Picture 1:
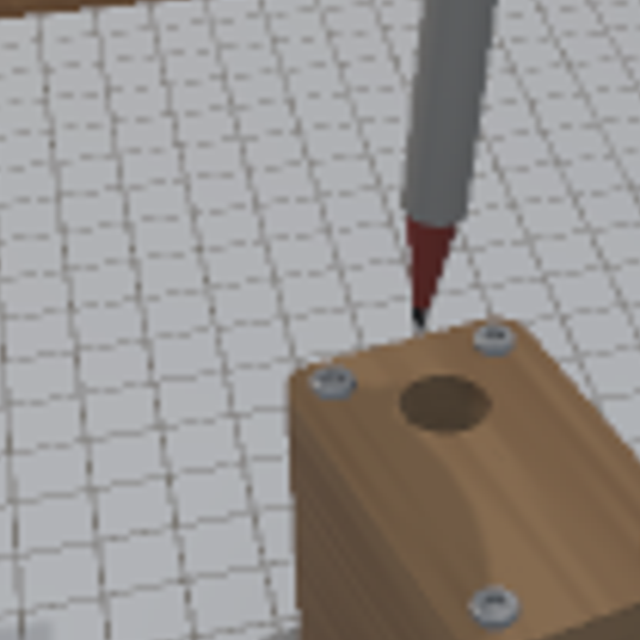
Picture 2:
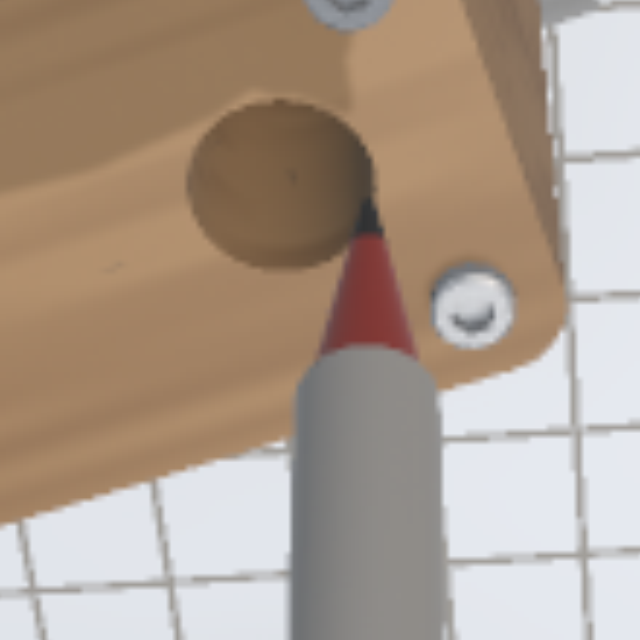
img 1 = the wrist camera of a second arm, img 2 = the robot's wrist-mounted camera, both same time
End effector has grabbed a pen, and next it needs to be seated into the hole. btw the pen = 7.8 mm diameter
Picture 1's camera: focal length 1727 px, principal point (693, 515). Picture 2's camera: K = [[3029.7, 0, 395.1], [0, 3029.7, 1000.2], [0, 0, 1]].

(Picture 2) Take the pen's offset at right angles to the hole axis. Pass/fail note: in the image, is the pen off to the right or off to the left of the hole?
Off to the right
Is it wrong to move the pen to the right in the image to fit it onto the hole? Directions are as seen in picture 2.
Yes
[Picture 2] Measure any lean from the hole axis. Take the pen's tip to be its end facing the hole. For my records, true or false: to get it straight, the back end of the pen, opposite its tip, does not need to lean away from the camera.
True
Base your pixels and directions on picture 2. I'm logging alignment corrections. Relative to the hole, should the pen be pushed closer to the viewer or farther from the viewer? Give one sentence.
It should be pushed farther from the viewer.
